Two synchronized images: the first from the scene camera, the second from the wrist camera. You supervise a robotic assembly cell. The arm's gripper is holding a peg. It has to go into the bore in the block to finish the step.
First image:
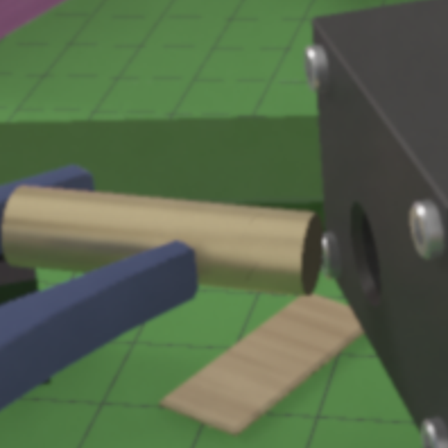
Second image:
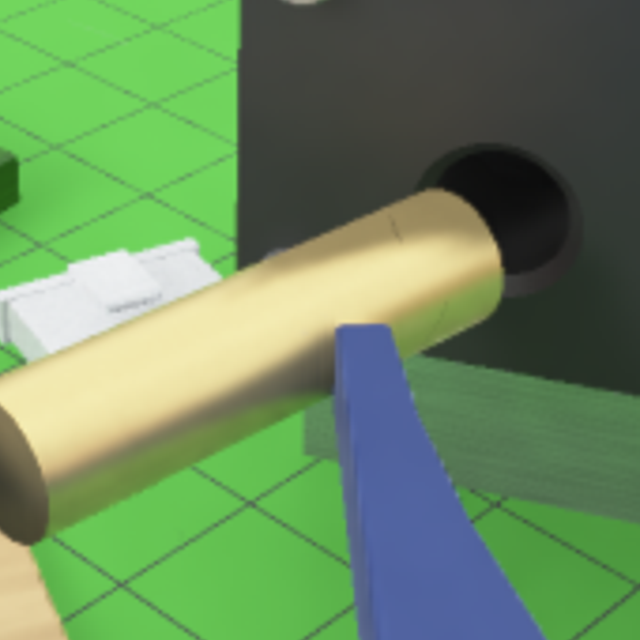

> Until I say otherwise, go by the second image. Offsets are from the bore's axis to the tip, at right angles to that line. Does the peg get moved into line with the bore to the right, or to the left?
right
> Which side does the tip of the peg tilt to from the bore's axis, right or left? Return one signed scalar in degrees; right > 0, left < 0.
+30
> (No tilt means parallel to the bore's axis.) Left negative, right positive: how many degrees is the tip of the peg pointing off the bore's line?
30°
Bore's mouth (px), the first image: [365, 253]
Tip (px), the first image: [312, 254]
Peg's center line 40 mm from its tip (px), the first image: [37, 227]
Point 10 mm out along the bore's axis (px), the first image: [292, 267]
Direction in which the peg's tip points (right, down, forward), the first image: [0.96, 0.05, -0.26]
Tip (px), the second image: [449, 257]
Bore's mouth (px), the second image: [496, 221]
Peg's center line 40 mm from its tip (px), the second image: [32, 452]
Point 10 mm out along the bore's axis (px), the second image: [469, 284]
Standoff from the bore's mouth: 6.7 mm
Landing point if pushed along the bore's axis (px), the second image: [468, 216]
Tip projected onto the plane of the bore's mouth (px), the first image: [360, 245]
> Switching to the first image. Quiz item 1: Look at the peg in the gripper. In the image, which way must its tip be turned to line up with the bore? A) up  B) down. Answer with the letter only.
A
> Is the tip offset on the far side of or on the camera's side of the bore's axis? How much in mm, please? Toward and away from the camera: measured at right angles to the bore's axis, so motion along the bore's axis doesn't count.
Far side, 2.0 mm
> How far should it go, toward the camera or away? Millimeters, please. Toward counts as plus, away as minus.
+2.0 mm
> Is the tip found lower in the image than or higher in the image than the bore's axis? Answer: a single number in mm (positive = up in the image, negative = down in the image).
+1.2
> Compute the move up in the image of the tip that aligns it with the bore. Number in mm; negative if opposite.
-1.2
